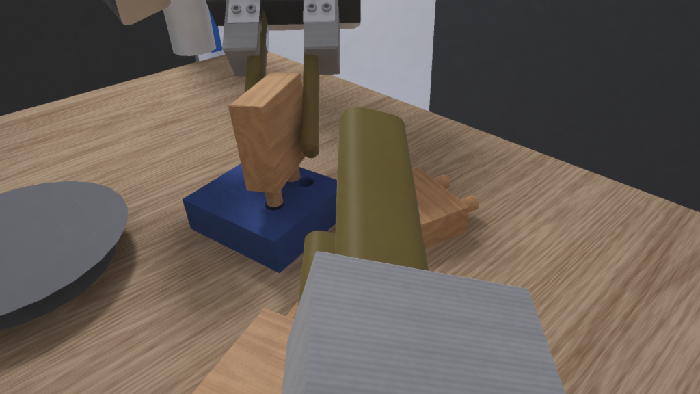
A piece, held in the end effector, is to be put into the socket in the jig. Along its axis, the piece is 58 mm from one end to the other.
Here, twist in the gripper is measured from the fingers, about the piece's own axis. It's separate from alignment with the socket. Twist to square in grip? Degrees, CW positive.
-15°
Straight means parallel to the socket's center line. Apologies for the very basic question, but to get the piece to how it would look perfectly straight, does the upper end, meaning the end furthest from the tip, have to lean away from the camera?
No
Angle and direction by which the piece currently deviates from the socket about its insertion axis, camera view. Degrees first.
19° counterclockwise
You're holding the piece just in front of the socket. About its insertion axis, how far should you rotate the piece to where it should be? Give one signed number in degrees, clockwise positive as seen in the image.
+19°
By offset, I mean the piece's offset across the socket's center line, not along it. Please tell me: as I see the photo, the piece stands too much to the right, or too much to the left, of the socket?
Too much to the left
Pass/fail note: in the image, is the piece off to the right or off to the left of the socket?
Off to the left
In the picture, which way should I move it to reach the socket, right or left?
right
